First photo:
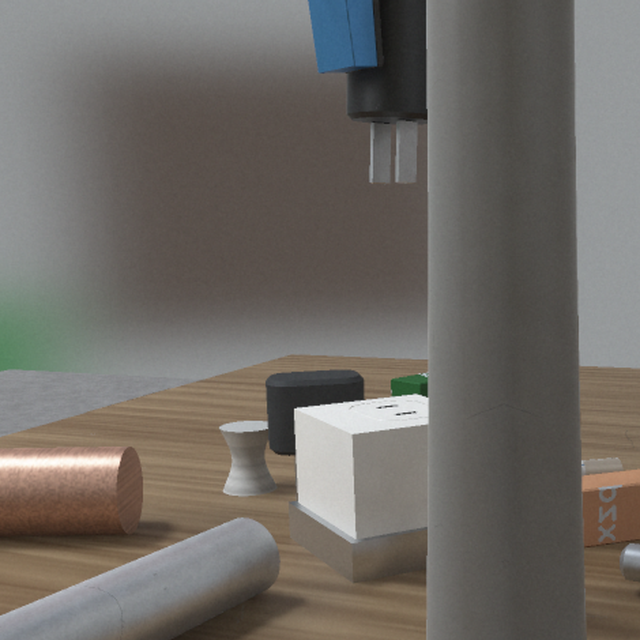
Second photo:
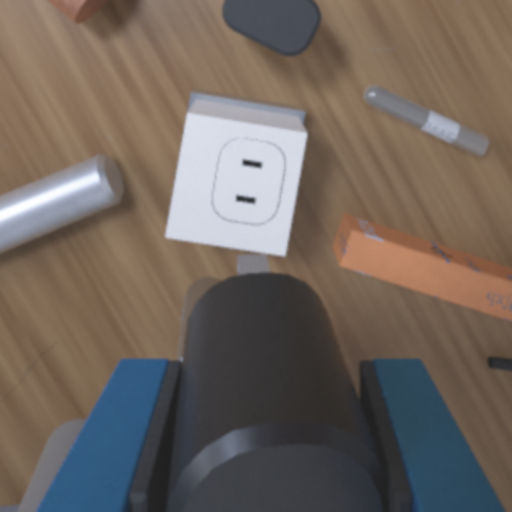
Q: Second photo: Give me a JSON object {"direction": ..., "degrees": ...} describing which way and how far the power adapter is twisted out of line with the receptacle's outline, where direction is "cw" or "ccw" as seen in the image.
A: {"direction": "ccw", "degrees": 10}

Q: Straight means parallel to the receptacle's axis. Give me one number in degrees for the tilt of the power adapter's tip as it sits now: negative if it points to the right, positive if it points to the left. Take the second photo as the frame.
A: +3°

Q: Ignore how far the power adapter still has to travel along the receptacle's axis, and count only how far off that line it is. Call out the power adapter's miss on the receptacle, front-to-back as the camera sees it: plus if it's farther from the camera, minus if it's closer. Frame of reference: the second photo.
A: +0.9 mm

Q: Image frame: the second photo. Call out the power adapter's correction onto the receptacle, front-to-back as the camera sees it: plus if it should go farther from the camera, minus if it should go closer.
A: -0.9 mm

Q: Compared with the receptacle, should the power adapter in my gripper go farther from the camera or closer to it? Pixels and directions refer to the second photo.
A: It should go closer to the camera.
